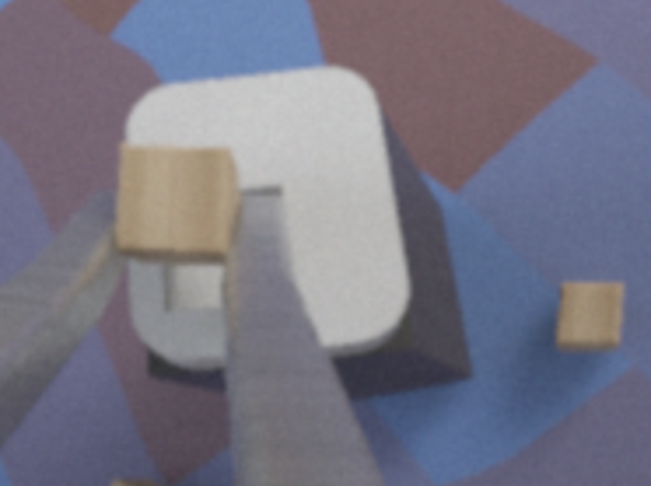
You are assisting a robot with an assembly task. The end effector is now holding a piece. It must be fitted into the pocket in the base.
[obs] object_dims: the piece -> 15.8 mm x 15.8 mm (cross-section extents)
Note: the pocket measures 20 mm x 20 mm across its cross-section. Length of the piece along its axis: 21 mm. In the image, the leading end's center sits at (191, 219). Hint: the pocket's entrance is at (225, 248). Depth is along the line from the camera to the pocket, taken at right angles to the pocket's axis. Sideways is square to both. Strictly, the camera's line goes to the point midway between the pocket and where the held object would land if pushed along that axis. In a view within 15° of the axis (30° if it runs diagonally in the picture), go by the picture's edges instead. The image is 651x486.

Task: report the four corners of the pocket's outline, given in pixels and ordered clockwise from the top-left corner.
(164, 199), (278, 188), (290, 299), (169, 309)

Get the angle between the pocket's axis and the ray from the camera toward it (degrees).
18°

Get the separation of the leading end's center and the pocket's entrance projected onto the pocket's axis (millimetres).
5.7 mm

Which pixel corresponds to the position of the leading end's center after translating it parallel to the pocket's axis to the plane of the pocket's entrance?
(197, 229)

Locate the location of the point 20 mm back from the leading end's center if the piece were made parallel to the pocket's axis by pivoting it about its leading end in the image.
(167, 176)

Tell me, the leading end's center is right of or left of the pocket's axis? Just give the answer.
left

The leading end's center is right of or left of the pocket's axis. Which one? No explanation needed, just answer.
left

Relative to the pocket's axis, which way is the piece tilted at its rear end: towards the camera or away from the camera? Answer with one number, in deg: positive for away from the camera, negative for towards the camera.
-10

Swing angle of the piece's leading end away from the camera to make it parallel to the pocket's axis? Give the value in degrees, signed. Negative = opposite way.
-10

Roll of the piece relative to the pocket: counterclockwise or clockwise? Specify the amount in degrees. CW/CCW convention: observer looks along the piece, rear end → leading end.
clockwise, 7°

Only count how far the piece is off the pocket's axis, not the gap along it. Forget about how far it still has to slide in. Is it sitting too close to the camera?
No
